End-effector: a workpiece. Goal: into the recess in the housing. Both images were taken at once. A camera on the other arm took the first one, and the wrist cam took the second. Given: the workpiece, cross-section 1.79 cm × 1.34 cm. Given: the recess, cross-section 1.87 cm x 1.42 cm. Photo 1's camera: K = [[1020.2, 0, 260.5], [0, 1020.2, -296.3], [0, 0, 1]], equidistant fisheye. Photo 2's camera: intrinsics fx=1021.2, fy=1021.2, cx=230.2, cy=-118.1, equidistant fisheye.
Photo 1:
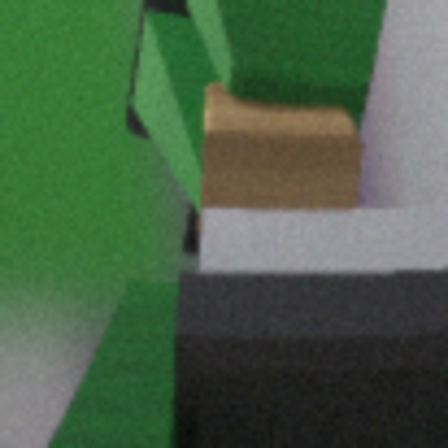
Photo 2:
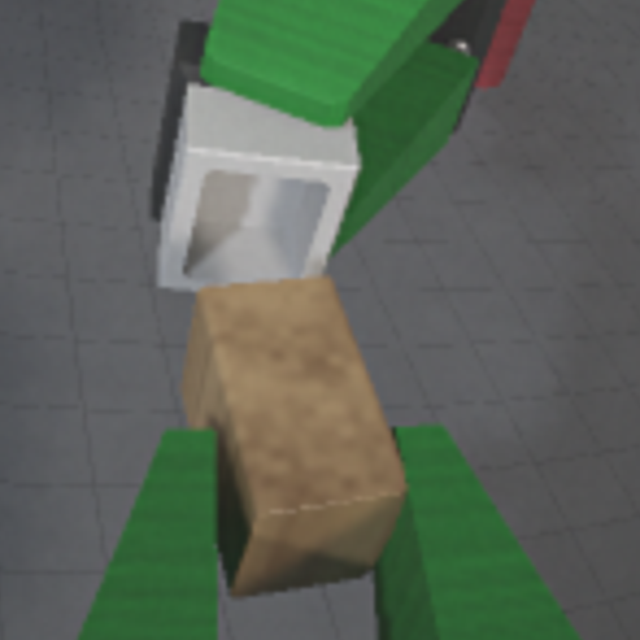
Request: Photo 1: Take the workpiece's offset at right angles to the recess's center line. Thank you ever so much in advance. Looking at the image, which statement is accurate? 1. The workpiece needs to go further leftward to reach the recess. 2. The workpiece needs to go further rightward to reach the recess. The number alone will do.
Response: 2

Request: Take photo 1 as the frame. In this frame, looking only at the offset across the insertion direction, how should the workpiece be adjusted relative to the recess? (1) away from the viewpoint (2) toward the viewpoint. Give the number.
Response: 1

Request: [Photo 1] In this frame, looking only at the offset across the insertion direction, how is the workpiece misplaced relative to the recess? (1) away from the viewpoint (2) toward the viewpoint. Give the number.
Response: 2

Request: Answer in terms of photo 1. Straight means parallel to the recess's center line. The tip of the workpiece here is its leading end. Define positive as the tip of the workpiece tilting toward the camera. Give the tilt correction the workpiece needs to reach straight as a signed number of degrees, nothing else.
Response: -11

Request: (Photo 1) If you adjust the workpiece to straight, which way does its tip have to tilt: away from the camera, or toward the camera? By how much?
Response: Away from the camera, 11 degrees

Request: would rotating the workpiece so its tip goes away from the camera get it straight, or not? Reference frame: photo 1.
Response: yes

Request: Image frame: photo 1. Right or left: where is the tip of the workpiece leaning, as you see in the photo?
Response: right

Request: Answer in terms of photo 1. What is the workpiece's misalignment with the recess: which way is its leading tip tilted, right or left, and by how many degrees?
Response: Right, 2 degrees
